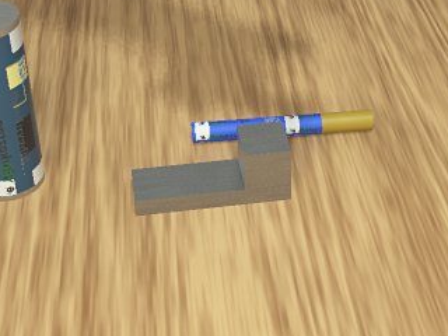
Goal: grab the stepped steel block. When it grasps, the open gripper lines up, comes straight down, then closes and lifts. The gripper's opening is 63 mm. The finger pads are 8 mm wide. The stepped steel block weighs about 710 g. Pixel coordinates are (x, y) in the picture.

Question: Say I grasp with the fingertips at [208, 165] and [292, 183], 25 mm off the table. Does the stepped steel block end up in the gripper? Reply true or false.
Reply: false
